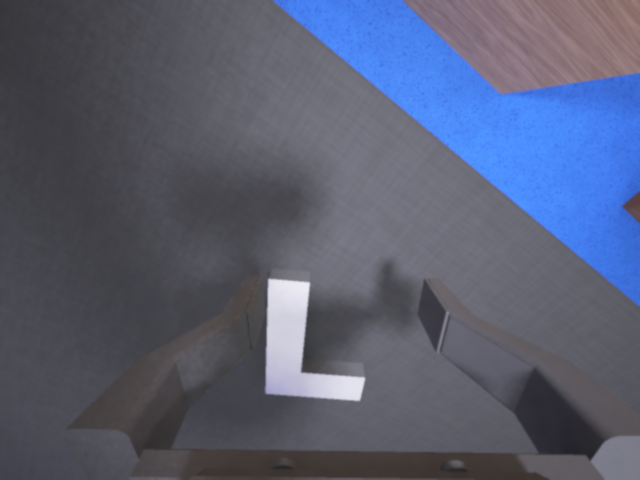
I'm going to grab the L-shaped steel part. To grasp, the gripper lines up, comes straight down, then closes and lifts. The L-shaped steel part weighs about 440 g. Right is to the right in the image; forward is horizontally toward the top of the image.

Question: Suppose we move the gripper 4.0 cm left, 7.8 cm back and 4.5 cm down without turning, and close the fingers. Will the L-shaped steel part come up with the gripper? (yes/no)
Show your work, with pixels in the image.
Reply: Open fingertips: (230, 346) and (329, 348)
Their height above the table: 1.1 cm
Way in: clear.
The fingers overlap it by 0.3 cm from their tips.
Width at the pads: 2.7 cm
Once gripped, the pads press on it head-on.
Weight: about 440 g
Center of mass: (301, 351), 1.4 cm horizontally from the middle of where it's gripped
The pads can hold that.
Answer: yes
